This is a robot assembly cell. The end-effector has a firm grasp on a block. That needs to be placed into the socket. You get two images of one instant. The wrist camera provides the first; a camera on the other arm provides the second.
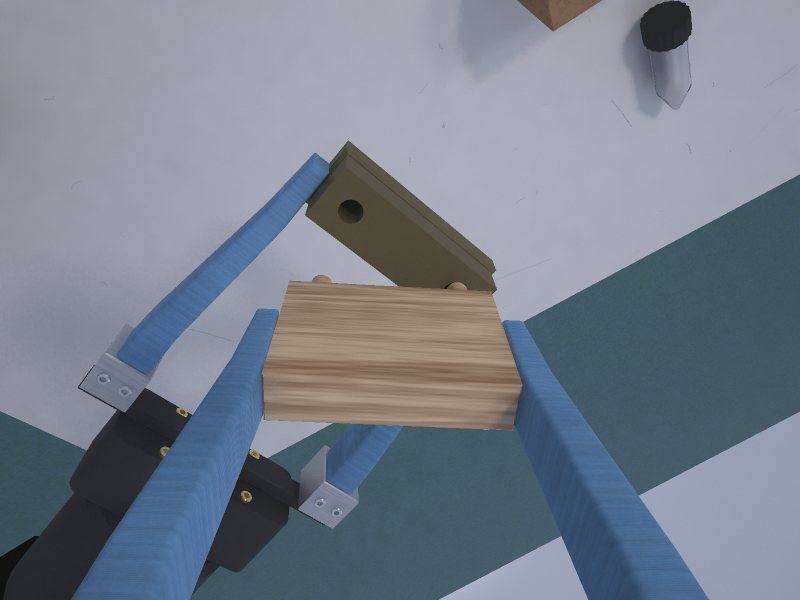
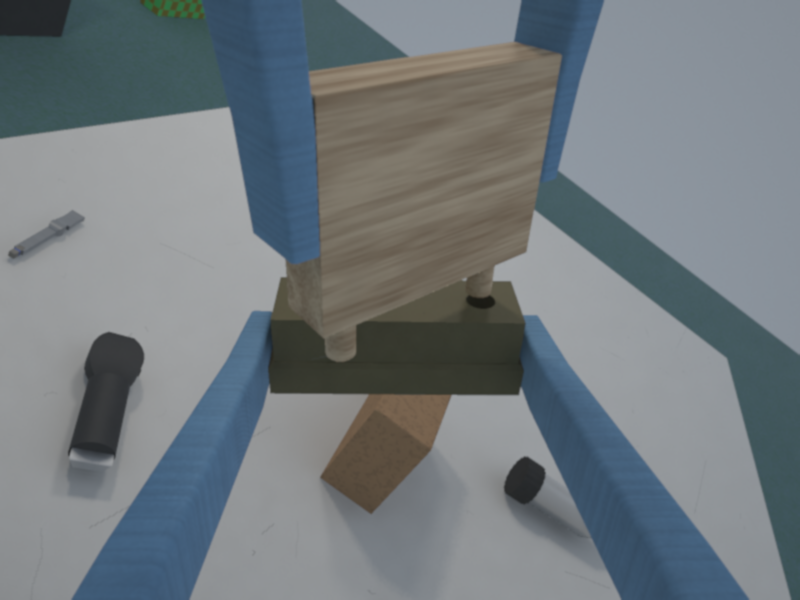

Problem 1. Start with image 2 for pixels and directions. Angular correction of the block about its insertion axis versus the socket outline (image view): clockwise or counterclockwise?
clockwise

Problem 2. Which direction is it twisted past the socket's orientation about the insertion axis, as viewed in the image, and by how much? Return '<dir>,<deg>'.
counterclockwise,37

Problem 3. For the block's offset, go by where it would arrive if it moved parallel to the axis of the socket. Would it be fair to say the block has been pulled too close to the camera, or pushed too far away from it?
pulled

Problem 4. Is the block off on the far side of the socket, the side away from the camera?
No

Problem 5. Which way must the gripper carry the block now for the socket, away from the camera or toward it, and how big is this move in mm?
Away from the camera, 11.2 mm.

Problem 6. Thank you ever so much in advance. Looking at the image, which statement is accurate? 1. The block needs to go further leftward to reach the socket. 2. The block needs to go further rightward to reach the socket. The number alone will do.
1

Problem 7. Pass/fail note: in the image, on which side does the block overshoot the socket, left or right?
Right
